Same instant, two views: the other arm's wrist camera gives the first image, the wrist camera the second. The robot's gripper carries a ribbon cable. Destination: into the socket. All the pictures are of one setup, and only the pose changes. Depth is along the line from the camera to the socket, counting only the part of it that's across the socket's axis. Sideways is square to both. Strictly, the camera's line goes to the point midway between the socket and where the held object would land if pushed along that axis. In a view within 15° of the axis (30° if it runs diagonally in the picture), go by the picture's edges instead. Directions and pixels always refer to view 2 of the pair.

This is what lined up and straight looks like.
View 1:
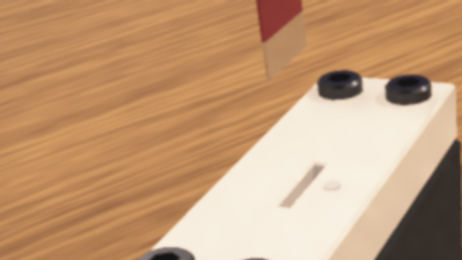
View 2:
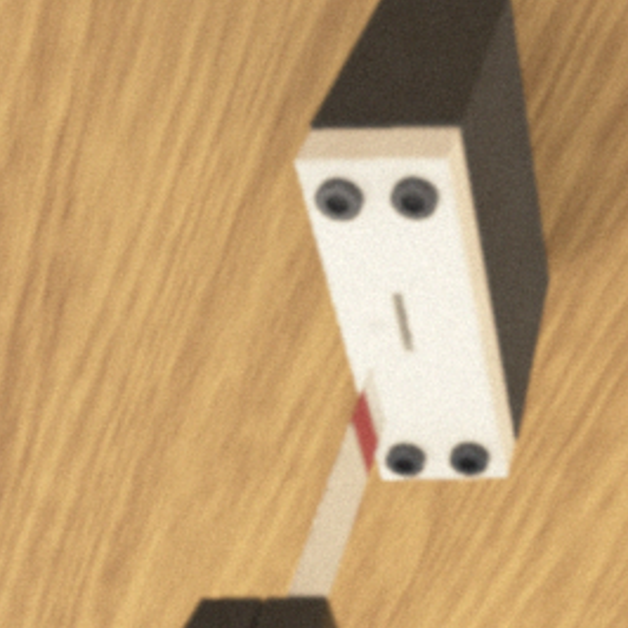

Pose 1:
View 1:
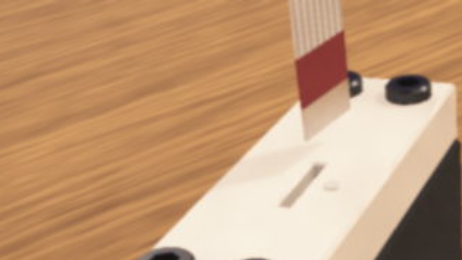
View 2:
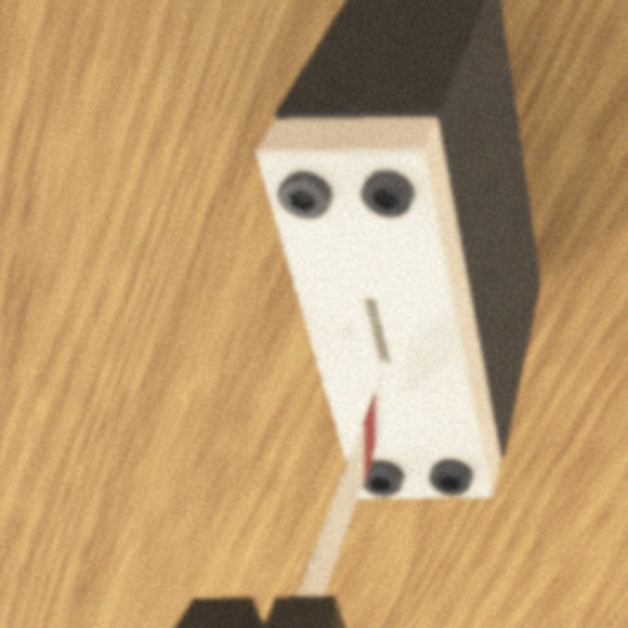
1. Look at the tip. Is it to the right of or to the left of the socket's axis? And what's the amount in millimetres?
4 mm right
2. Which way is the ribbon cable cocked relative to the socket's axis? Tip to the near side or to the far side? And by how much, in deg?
0.5° to the far side
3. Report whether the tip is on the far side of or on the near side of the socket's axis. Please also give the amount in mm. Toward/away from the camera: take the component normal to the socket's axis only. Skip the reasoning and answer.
8 mm to the far side
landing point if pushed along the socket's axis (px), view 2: [388, 381]

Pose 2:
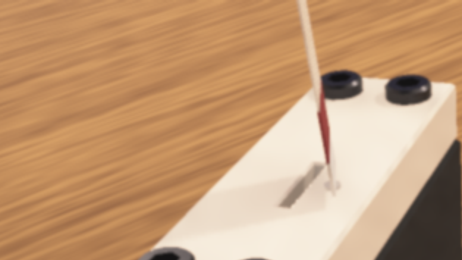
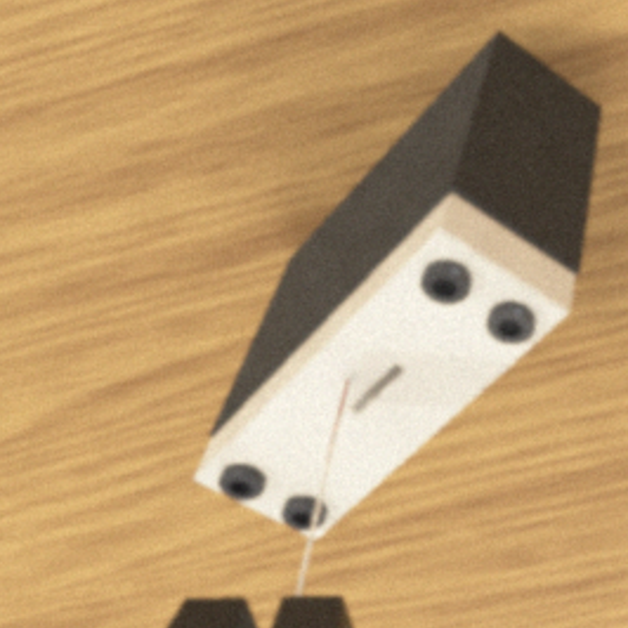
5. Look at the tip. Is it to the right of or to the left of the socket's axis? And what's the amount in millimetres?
4 mm left
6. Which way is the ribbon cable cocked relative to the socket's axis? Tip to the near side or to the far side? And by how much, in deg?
1.6° to the near side
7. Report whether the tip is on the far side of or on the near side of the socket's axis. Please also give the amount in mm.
1 mm to the near side
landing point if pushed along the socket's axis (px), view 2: [349, 375]

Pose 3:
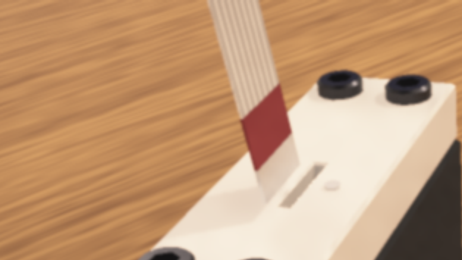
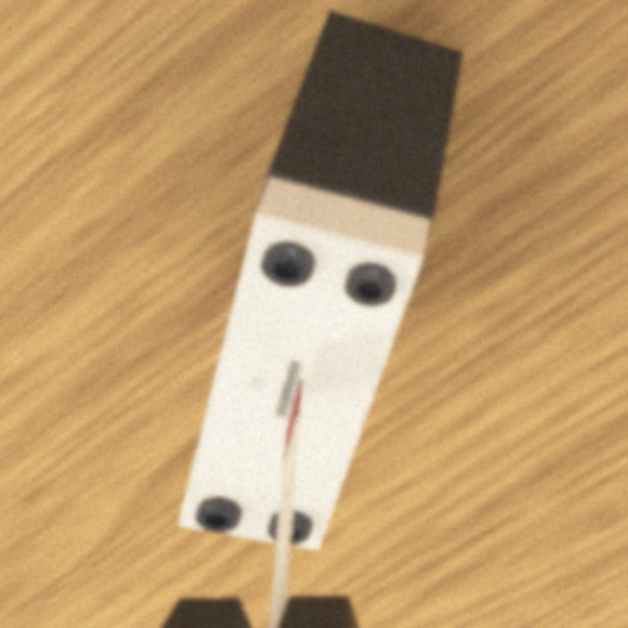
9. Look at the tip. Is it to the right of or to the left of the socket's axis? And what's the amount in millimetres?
1 mm right
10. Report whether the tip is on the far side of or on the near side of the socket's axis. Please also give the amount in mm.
4 mm to the near side
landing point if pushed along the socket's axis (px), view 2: [298, 372]
